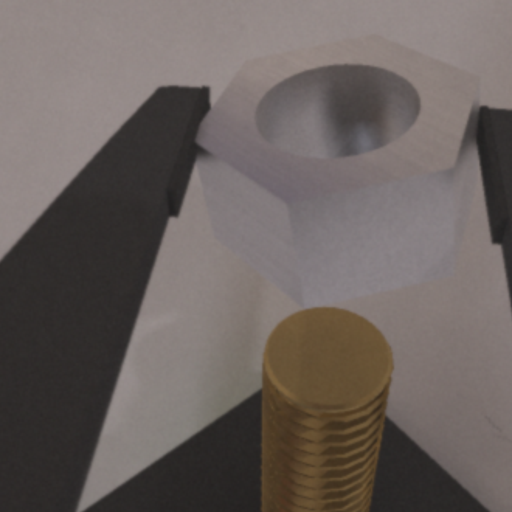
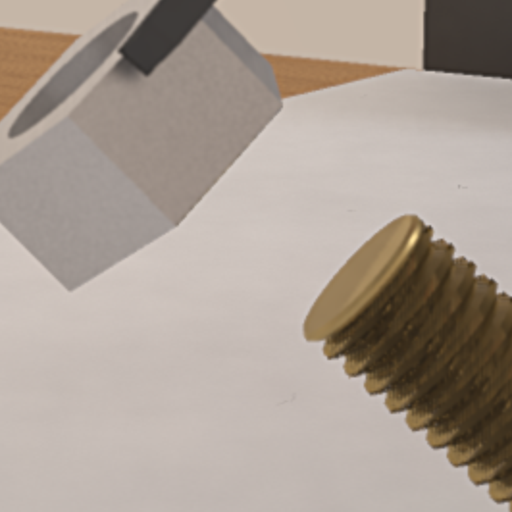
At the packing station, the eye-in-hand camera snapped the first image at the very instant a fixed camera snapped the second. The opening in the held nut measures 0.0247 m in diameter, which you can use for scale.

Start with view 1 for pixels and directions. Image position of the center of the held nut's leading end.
(347, 210)

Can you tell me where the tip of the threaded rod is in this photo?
(328, 352)

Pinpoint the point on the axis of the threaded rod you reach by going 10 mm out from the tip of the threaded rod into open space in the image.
(331, 315)

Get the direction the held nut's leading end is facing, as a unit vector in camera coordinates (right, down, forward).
[0.13, 0.79, 0.60]

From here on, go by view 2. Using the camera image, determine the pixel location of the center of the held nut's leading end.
(173, 178)

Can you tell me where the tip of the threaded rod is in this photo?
(356, 273)

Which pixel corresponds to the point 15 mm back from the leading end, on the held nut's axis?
(99, 102)

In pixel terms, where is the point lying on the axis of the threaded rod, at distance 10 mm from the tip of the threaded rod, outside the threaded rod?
(301, 227)

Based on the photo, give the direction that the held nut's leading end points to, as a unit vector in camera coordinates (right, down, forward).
[0.71, 0.70, 0.12]

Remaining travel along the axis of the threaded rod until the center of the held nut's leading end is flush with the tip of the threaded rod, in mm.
28 mm

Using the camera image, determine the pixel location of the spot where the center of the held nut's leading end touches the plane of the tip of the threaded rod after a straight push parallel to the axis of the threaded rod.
(328, 310)

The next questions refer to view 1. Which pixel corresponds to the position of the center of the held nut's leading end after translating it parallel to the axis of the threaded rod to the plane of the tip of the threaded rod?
(337, 324)

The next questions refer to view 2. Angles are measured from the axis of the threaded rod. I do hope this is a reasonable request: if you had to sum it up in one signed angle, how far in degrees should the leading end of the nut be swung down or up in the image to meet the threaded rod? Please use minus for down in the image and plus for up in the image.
+5.0°

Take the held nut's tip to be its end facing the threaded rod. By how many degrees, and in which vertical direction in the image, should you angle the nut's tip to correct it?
5.0° up

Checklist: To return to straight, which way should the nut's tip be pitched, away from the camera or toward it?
The tip should be pitched 6.9° toward the camera.

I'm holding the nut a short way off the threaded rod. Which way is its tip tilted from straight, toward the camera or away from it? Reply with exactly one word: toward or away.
away

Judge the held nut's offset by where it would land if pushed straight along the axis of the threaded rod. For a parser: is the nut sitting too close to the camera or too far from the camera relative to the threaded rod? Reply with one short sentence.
It is too close to the camera.

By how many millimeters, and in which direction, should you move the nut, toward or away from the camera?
3 mm away from the camera

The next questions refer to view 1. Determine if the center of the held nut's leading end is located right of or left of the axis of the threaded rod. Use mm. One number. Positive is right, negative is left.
1
